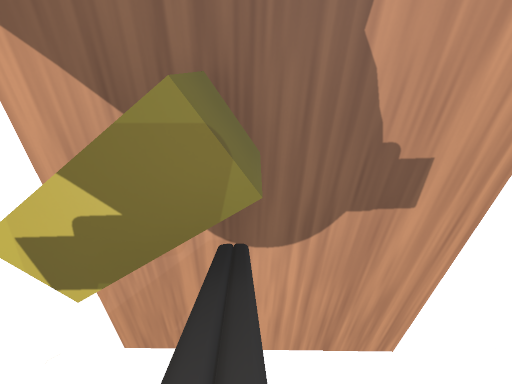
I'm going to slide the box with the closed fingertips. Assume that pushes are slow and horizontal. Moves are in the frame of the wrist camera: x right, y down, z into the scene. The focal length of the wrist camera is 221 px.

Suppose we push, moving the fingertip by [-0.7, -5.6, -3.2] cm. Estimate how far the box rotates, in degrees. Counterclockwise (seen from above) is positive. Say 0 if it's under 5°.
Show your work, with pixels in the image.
The push goes from [233, 247] to [199, 91].
In the image, it goes mostly up.
The center of mass is at [138, 191]. Projected to the push's height, it's at [145, 184].
The push's line passes right of the center of mass.
Pushing up, right of the center of mass, turns it counterclockwise.
Answer: 40
